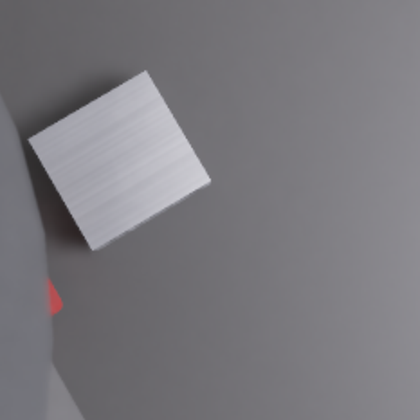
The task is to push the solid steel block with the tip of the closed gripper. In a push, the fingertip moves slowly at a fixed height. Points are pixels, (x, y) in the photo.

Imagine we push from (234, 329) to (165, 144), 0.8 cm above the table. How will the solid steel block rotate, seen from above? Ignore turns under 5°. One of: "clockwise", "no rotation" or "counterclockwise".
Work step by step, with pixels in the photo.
In the photo, it goes mostly up.
The center of mass is at (121, 162).
The push's line passes right of the center of mass.
Pushing up, right of the center of mass, turns it counterclockwise.
Answer: counterclockwise
